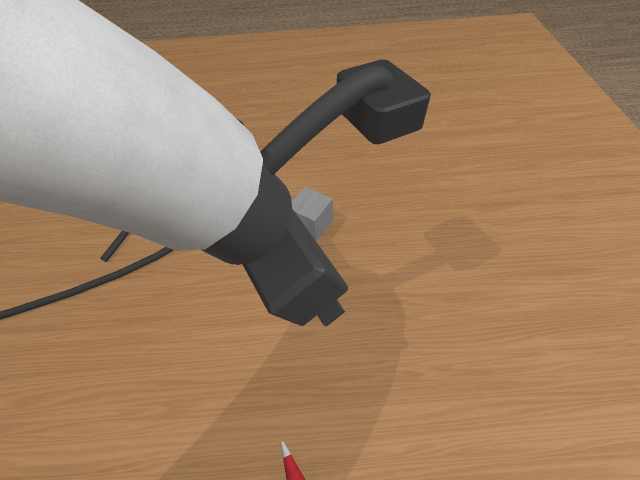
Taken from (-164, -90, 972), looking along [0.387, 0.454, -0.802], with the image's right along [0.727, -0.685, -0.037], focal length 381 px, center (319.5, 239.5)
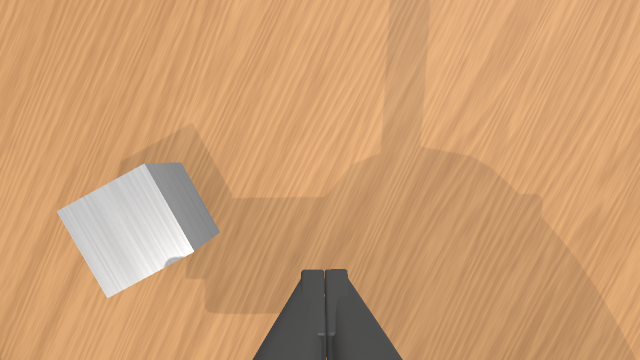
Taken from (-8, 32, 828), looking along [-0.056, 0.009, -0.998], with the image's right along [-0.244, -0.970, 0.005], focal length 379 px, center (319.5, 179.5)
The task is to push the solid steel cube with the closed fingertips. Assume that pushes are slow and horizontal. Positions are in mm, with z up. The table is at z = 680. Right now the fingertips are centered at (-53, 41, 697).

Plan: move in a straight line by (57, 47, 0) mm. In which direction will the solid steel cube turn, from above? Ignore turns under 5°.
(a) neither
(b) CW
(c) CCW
c

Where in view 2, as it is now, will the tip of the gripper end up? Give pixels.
(152, 163)

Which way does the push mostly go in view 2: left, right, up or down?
left

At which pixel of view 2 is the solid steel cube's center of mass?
(148, 223)

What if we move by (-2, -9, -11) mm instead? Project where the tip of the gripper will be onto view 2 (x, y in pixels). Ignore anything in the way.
(346, 276)
